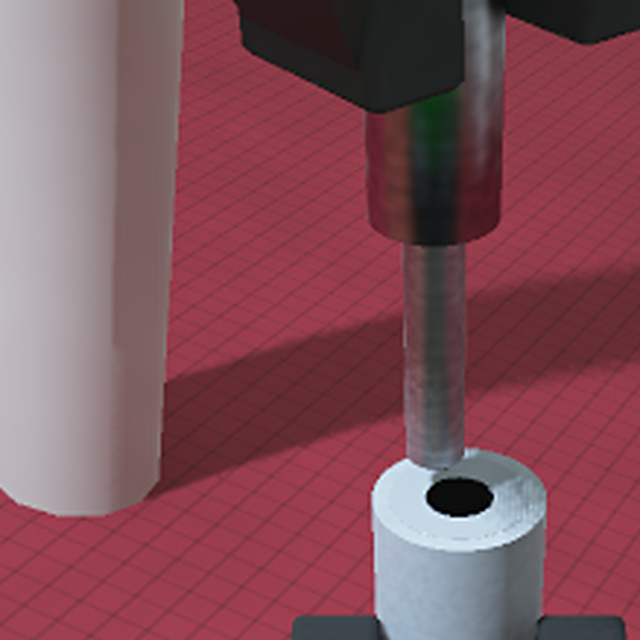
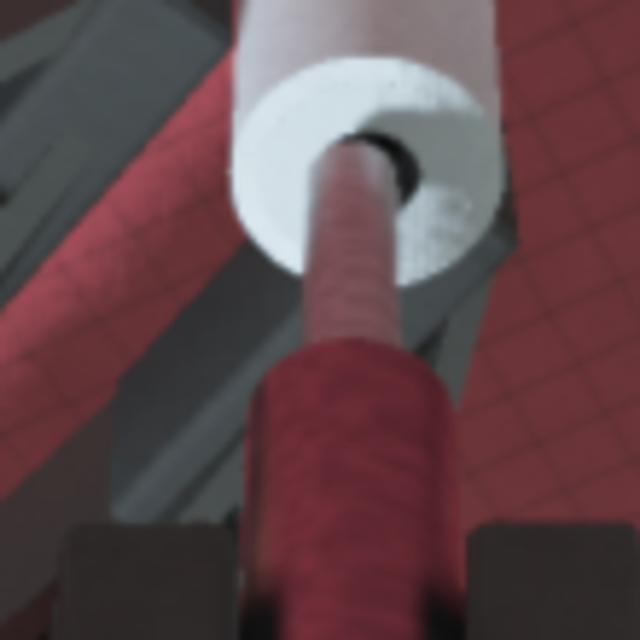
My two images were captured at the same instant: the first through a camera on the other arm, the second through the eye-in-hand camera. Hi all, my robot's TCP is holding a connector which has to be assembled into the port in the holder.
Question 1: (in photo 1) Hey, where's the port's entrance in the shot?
(459, 497)

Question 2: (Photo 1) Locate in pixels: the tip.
(435, 459)

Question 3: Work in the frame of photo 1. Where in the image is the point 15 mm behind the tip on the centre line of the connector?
(434, 259)

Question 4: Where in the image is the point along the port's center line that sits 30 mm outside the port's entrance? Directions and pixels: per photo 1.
(462, 68)

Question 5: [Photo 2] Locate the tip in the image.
(350, 173)

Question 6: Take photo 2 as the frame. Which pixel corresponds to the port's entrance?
(367, 175)

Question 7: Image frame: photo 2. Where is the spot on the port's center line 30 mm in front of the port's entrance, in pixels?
(371, 612)

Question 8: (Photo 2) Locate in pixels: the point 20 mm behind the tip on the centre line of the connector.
(351, 454)

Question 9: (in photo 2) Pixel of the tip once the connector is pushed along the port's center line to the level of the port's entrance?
(350, 142)

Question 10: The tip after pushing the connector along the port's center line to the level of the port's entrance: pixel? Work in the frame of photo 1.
(435, 489)

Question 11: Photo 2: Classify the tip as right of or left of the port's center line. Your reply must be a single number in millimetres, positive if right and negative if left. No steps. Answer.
-0.7

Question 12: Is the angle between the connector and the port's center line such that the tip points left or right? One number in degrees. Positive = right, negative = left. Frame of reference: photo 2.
0

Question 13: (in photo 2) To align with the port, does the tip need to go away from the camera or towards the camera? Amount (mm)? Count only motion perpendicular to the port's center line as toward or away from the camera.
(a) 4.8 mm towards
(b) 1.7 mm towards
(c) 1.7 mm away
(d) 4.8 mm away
c

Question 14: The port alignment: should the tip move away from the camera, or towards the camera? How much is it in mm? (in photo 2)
1.7 mm away
